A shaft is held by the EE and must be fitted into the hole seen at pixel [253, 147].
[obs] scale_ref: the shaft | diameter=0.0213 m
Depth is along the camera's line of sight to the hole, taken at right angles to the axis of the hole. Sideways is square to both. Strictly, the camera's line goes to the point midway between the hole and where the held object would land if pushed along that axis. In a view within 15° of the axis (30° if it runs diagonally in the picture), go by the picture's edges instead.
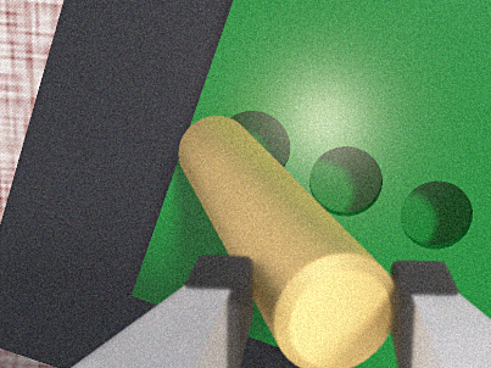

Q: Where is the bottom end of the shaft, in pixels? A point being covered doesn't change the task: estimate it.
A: (214, 150)
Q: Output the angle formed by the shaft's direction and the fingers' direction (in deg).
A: 20
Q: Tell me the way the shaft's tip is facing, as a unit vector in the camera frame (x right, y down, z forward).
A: [-0.31, -0.28, 0.91]
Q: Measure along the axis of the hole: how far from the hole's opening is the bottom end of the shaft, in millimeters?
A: 2.9 mm
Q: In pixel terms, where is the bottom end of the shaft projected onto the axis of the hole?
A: (252, 149)
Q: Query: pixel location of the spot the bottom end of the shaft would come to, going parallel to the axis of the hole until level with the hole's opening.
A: (215, 147)
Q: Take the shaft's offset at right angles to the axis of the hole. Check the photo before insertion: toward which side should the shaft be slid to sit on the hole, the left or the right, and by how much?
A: The right, 9.7 mm
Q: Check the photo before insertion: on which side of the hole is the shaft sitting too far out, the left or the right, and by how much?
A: The left, 9.7 mm
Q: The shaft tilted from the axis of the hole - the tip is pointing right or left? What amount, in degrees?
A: 17° left
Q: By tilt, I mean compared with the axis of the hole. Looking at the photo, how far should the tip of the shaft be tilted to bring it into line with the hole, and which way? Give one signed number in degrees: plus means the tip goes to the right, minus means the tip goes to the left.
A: 17°
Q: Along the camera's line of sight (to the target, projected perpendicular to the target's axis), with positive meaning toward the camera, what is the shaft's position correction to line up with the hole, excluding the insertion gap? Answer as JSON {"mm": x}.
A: {"mm": 5.1}
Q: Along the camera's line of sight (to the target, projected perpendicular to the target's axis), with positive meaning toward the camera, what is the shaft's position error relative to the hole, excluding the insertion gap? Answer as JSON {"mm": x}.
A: {"mm": -5.1}
